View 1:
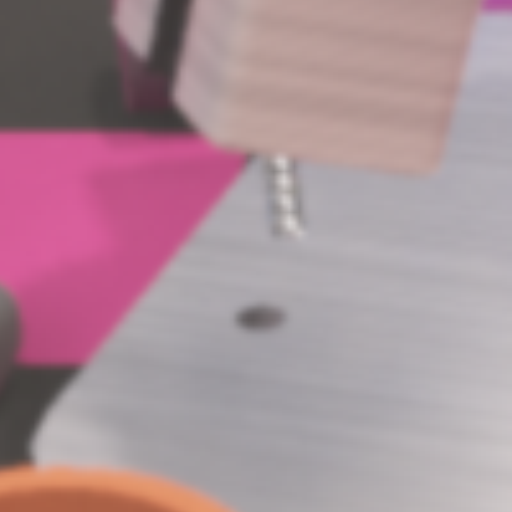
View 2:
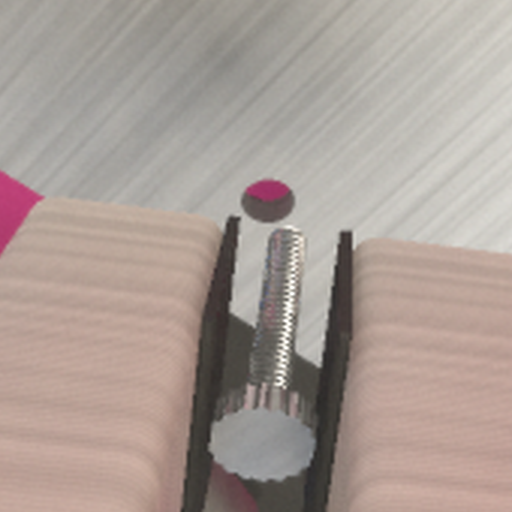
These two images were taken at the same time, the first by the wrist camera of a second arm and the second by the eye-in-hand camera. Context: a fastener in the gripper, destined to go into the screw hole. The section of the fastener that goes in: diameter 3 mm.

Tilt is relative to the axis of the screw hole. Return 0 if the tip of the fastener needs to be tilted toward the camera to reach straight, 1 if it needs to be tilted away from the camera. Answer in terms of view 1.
1
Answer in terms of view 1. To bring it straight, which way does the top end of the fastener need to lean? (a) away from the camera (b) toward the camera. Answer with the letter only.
b
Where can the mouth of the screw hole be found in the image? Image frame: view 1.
[260, 317]
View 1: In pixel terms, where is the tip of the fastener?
[288, 232]
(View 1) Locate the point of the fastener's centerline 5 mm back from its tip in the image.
[280, 176]
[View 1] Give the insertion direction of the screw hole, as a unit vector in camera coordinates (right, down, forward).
[0.04, 0.84, 0.54]
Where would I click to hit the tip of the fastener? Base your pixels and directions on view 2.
[288, 239]
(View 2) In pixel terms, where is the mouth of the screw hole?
[268, 201]
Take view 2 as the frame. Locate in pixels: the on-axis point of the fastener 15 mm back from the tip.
[269, 383]
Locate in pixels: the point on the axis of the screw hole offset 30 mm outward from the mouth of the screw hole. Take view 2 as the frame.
[280, 475]
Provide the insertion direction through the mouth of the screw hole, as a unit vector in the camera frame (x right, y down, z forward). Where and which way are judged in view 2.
[-0.10, -0.59, 0.80]
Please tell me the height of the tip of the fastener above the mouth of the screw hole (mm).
8.2
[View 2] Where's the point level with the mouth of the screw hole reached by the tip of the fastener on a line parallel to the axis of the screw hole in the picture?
[284, 178]
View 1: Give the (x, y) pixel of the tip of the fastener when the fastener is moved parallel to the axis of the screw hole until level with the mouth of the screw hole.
[291, 319]
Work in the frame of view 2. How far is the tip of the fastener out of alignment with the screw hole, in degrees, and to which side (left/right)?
7 degrees, right
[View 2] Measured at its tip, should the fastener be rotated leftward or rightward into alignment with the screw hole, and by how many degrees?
Leftward, 7°
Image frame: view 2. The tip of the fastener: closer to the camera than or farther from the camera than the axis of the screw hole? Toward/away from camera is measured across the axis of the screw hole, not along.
Closer
